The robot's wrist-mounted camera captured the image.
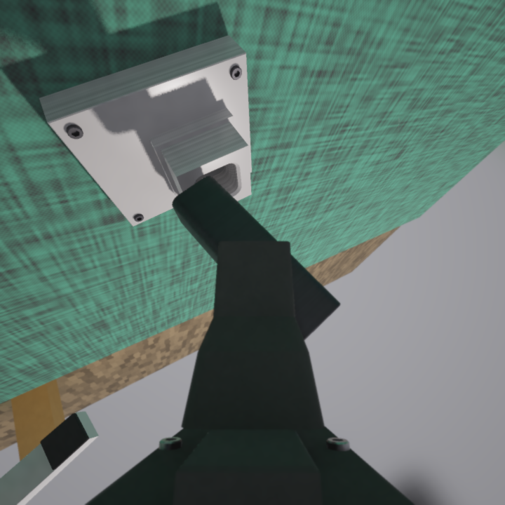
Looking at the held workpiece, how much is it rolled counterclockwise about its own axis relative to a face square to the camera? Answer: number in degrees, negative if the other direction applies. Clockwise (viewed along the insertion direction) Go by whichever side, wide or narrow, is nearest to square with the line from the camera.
-13
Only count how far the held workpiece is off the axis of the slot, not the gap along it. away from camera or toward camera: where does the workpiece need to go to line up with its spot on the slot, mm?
away from camera, 11 mm
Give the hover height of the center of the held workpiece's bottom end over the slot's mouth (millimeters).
9 mm
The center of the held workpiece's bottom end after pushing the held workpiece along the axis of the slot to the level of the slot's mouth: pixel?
(187, 185)
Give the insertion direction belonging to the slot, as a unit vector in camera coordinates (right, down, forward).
[-0.50, -0.77, 0.39]
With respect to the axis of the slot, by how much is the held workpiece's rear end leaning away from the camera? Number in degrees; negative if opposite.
4
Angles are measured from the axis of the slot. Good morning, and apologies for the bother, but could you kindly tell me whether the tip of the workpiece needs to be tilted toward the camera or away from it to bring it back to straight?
Away
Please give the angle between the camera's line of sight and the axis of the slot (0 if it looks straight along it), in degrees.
52°
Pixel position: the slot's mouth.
(219, 186)
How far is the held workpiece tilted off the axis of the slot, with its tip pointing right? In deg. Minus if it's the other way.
-11
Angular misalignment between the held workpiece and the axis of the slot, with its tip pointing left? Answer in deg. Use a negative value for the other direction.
11
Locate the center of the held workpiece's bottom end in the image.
(196, 200)
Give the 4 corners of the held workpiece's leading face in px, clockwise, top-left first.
(168, 200), (211, 171), (218, 200), (182, 226)
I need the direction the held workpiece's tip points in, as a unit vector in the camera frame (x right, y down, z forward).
[-0.66, -0.68, 0.31]
